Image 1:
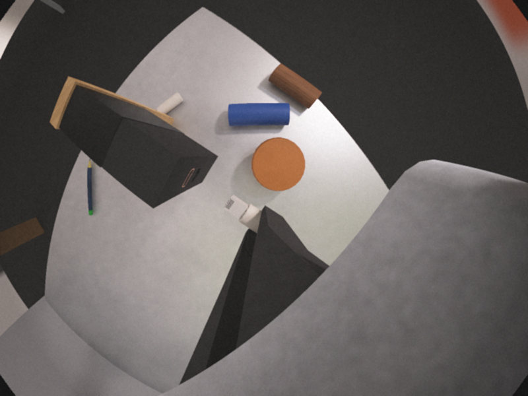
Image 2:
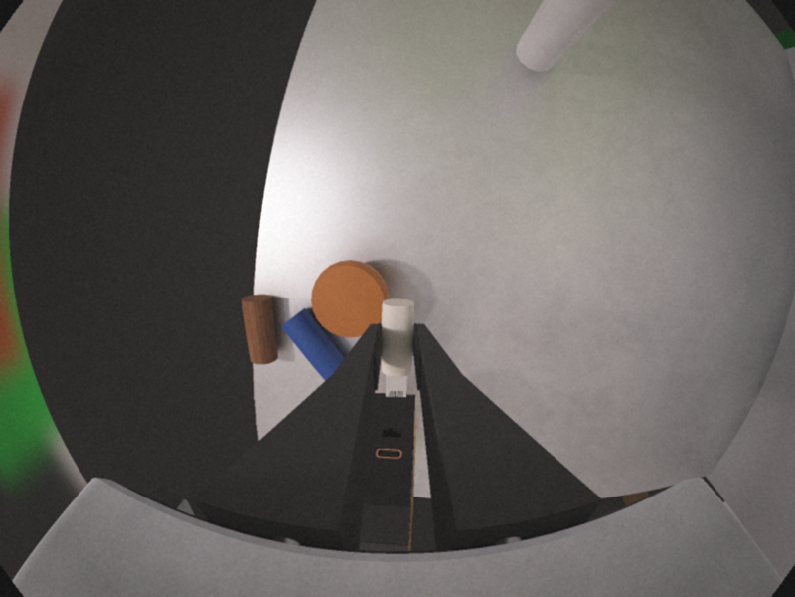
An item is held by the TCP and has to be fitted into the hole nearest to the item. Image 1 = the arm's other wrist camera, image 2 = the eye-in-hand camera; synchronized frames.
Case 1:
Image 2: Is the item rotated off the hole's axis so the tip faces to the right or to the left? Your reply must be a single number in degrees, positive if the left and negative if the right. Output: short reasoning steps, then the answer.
Tip at [395, 393]
50 mm back along its center line: [398, 309]
If it were straight, that would be at [395, 309]
The difference has a component of 2.6 px to the right
At about 1.99 px/mm, that's 2.6 / 1.99 = 1.3 mm
Its back end leans asin(1.3 / 50) = 1° that way, so its tip points to the left
So: 1
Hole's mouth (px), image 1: [195, 175]
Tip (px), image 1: [228, 201]
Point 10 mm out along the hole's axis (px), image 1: [206, 182]
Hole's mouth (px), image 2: [391, 433]
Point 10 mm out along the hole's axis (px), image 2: [391, 421]
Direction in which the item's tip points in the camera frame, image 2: [-0.03, 0.96, 0.26]
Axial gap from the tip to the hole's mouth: 31.9 mm
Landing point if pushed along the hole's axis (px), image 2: [396, 435]
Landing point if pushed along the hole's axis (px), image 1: [193, 178]
